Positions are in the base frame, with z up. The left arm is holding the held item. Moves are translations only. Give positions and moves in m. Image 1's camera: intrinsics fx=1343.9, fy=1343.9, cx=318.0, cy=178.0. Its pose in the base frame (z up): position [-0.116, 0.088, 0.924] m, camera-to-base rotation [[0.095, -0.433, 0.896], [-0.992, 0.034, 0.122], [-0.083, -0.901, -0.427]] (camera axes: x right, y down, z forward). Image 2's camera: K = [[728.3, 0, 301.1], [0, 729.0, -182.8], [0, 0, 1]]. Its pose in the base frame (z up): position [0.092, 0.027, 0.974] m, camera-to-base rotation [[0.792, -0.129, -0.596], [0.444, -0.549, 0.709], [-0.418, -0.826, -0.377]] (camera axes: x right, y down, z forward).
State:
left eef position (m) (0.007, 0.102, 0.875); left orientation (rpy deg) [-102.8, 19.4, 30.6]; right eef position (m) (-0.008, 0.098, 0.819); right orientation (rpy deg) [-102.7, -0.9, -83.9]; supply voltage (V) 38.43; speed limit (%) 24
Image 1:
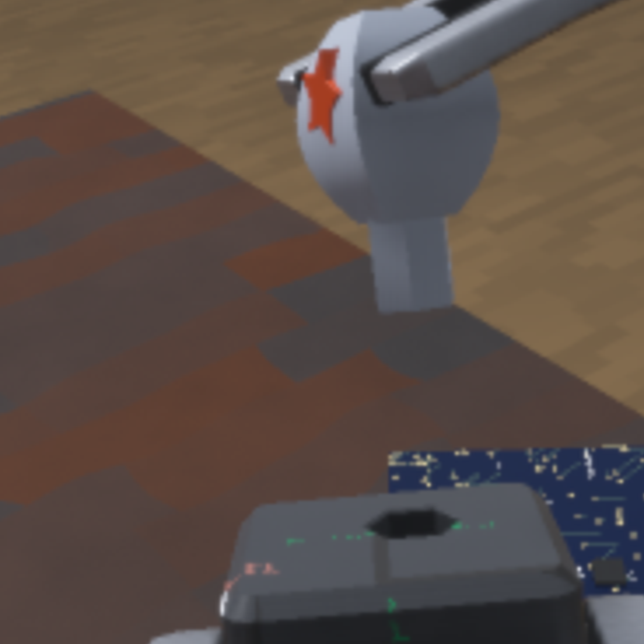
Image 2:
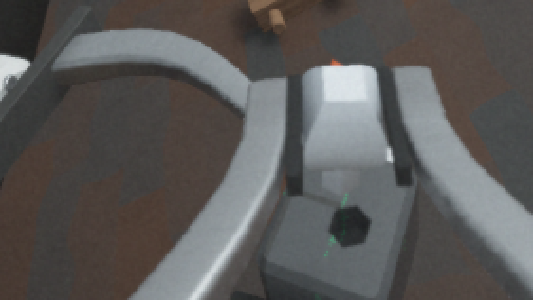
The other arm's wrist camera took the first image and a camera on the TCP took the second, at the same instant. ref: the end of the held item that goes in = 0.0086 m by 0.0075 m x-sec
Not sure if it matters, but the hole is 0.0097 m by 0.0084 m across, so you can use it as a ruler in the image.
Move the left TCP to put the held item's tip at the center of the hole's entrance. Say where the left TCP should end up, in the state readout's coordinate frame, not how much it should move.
(-0.001, 0.103, 0.854)

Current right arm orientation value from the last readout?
[-102.7, -0.9, -83.9]
